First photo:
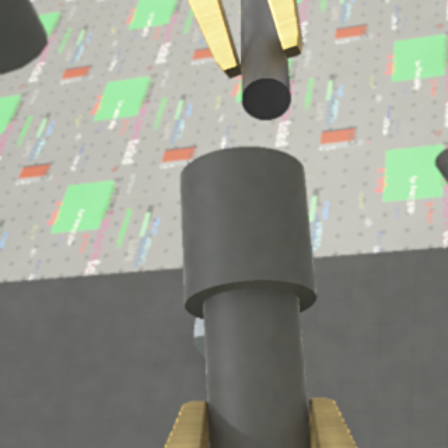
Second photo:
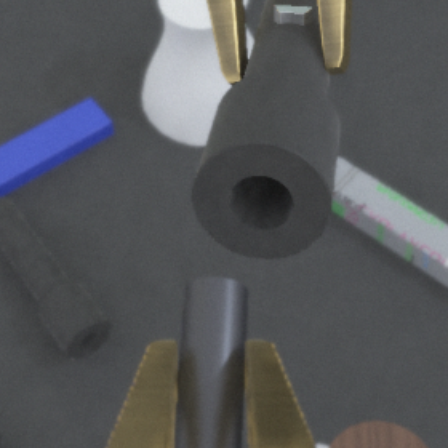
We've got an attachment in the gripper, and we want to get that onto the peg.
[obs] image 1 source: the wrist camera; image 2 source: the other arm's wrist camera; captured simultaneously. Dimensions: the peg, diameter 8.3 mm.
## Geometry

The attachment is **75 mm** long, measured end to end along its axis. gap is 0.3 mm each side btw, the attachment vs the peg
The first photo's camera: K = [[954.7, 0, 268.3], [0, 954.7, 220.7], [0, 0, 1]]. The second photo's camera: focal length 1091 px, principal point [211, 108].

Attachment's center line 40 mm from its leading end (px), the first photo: [259, 430]
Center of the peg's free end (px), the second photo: [216, 291]
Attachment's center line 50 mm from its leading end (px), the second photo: [293, 48]
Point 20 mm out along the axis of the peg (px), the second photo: [224, 159]
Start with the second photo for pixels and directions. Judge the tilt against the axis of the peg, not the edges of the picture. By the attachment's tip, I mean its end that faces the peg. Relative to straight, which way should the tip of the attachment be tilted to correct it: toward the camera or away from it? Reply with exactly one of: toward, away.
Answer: away
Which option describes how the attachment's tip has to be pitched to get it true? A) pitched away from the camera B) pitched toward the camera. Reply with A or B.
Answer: A
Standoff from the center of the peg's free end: 15 mm
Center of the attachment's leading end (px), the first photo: [242, 174]
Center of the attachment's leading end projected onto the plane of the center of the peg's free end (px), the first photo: [241, 122]
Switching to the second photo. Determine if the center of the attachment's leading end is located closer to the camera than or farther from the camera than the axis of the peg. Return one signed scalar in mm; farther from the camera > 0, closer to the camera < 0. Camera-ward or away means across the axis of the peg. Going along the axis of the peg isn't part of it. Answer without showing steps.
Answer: +3
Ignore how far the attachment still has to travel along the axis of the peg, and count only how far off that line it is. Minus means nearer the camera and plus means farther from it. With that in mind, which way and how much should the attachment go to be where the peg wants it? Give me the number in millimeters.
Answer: -3 mm
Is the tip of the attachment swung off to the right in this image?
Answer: No.
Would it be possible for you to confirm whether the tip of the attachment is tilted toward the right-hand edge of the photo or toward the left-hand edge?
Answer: It is tilted toward the left-hand edge.
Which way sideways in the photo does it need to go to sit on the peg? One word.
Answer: left
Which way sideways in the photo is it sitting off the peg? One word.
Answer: right
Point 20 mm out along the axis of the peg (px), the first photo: [269, 171]
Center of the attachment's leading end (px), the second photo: [261, 203]
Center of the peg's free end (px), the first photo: [266, 99]
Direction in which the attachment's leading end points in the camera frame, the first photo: [-0.07, -0.92, 0.40]
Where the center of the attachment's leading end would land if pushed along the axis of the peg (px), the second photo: [257, 302]
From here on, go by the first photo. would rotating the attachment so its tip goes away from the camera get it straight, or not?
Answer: yes
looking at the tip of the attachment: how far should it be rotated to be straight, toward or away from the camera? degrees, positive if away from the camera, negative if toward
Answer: +27°
